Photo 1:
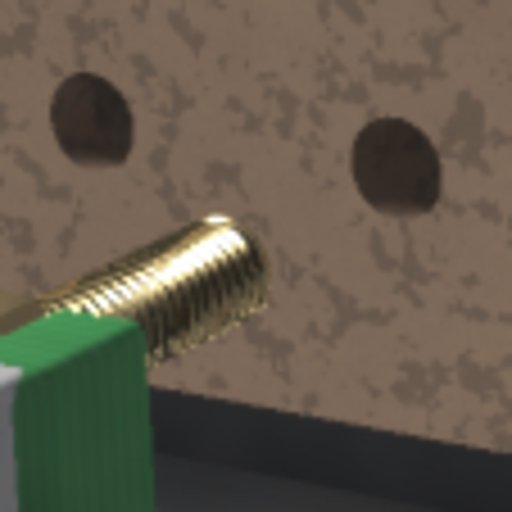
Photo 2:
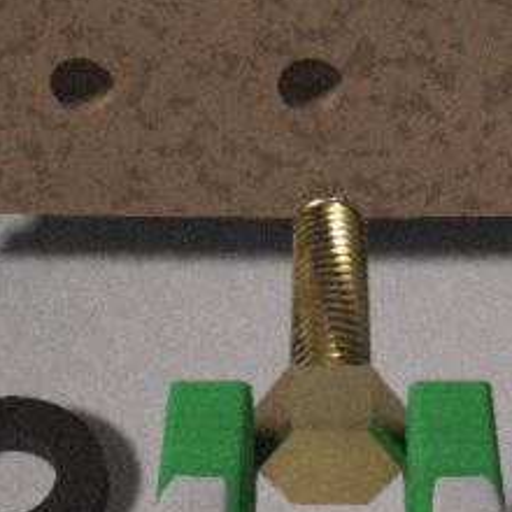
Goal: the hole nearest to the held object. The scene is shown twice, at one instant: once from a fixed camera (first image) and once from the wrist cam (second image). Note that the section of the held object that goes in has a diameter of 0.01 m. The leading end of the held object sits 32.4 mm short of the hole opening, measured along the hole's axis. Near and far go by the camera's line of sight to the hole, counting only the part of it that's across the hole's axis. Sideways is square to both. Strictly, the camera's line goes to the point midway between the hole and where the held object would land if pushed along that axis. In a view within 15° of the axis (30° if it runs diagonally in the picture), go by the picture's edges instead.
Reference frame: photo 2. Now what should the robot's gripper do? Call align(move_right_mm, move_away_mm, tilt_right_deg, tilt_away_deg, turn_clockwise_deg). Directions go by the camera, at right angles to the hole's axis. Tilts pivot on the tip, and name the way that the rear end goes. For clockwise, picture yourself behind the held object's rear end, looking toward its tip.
align(-3.0, 0.2, 0, 0, 0)
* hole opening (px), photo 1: [396, 169]
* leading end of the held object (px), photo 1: [228, 267]
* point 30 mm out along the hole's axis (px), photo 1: [215, 256]
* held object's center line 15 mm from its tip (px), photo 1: [128, 316]
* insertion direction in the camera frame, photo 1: [0.54, -0.27, 0.79]
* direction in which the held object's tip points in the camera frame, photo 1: [0.54, -0.27, 0.79]
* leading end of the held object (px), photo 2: [330, 223]
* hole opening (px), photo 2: [310, 86]
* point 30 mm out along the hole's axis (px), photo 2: [308, 212]
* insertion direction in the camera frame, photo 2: [0.00, -0.55, 0.83]
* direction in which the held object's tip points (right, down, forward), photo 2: [0.00, -0.55, 0.83]
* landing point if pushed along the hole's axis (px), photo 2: [330, 85]
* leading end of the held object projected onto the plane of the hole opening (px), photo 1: [423, 172]

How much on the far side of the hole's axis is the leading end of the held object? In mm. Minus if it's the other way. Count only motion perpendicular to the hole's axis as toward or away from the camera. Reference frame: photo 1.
-2.7
